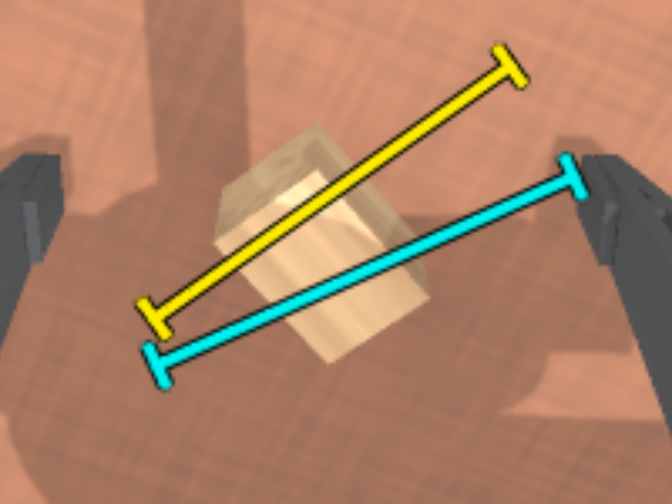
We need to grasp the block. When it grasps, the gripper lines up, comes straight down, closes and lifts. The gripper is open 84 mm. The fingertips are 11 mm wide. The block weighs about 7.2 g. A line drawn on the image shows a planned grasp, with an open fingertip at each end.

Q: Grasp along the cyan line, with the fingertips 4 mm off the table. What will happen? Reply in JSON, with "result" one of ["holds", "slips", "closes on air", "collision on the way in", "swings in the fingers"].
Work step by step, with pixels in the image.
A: Open fingertips: (156, 365) and (573, 176)
Way in: clear.
The fingers overlap it by 14 mm from their tips.
Width at the pads: 22 mm
Once gripped, the pads press on it about 5° from head-on.
Weight: about 7.2 g
Center of mass: (322, 241), 13 mm horizontally from the middle of where it's gripped
The pads can hold that.
Answer: {"result": "holds"}
